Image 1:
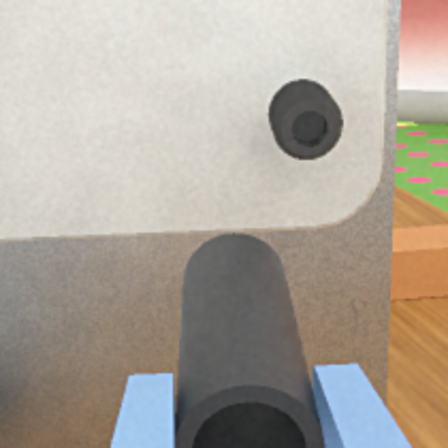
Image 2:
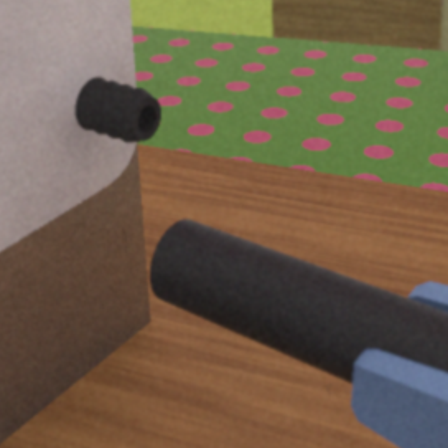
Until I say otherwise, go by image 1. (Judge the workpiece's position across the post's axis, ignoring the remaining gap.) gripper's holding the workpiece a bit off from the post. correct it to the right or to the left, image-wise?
to the right
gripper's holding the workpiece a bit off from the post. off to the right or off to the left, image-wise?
to the left
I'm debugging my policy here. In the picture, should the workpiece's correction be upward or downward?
Upward
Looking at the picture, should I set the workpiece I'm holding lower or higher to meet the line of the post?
higher
